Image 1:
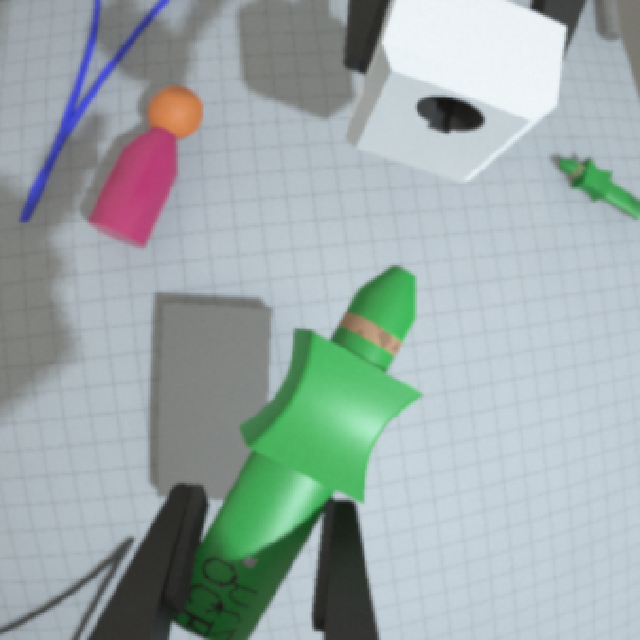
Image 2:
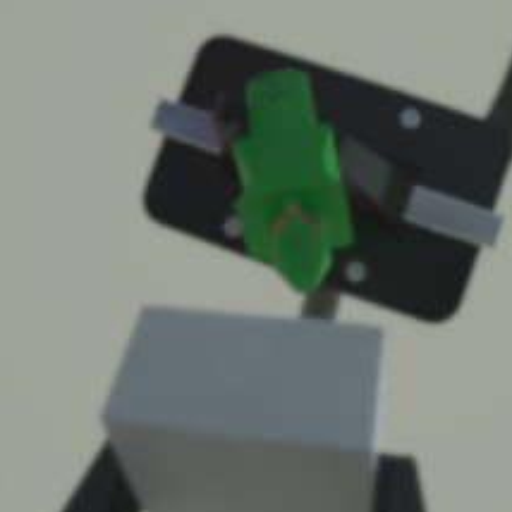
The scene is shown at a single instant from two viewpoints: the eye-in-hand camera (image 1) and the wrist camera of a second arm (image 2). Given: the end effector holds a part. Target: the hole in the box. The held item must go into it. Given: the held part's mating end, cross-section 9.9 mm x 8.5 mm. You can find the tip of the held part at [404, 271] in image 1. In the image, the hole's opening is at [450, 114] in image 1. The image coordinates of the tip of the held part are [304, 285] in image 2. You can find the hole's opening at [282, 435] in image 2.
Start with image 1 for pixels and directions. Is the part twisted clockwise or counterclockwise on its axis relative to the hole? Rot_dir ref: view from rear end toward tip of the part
Clockwise

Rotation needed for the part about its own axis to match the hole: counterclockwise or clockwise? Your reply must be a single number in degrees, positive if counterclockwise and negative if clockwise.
7

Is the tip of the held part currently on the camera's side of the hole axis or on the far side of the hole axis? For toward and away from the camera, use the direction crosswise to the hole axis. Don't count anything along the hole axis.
Far side

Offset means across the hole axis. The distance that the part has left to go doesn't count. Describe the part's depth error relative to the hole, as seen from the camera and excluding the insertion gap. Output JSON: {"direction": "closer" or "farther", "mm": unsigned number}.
{"direction": "farther", "mm": 3.8}

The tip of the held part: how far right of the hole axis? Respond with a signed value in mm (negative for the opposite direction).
-1.0

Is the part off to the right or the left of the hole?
It's off to the left.

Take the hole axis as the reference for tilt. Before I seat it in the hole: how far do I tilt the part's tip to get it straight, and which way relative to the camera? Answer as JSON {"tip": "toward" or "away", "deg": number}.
{"tip": "toward", "deg": 2}

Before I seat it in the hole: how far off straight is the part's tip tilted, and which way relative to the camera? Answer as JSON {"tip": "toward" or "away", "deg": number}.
{"tip": "away", "deg": 2}

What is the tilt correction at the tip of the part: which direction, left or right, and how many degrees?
Left, 14°

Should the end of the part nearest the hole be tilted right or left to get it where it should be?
left

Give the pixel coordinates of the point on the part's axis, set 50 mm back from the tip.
[223, 595]

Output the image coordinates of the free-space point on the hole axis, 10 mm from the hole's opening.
[434, 178]

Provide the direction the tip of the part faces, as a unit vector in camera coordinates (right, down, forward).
[0.48, -0.86, 0.17]

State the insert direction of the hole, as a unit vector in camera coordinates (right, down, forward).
[0.26, -0.95, 0.15]

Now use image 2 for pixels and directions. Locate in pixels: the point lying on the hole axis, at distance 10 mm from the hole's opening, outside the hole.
[294, 372]

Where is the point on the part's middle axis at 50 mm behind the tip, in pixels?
[279, 98]

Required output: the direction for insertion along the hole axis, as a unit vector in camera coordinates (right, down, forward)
[-0.07, 0.61, -0.79]

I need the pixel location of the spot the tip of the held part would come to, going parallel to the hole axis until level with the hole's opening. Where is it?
[278, 418]

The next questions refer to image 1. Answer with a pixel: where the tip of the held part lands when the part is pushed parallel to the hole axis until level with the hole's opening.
[440, 124]
